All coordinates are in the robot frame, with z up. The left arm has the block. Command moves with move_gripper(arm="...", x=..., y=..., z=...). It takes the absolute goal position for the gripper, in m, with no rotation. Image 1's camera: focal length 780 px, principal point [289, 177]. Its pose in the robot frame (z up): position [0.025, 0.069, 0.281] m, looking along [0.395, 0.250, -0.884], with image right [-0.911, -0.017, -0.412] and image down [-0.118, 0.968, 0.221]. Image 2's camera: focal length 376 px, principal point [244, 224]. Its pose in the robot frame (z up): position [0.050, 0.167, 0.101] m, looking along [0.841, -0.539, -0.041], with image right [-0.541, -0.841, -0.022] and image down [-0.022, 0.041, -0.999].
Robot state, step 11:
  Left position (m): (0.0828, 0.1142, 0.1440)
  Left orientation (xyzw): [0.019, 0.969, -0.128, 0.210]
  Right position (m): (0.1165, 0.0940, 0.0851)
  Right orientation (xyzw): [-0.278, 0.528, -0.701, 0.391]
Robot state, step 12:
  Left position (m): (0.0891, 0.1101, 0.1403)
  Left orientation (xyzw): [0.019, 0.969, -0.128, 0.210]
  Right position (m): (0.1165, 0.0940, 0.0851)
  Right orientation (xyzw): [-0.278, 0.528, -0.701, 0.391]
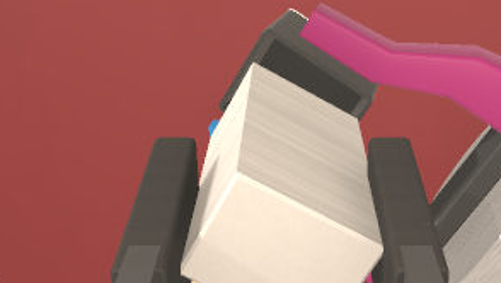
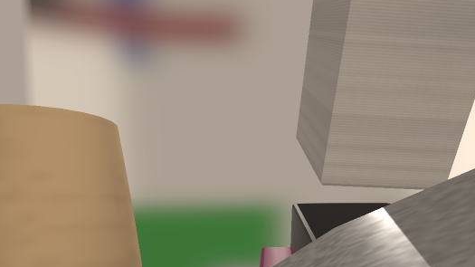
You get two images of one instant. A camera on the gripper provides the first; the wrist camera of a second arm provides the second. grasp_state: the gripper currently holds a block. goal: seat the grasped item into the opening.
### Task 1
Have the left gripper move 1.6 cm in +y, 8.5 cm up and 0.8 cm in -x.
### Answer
move_gripper(arm="left", x=0.0811, y=0.1261, z=0.2253)
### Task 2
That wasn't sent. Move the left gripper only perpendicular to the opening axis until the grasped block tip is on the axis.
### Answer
move_gripper(arm="left", x=0.0890, y=0.1080, z=0.1405)
